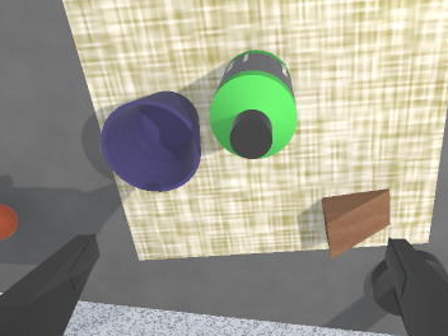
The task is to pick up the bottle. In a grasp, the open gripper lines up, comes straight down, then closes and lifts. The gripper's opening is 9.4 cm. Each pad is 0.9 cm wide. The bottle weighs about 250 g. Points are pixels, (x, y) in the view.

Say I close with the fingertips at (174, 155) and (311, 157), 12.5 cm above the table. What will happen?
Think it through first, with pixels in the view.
Way in: clear.
The fingers overlap it by 0.8 cm from their tips.
They meet a corner or a slope.
That's too steep for friction to hold.
Answer: It slips out as the fingers close.
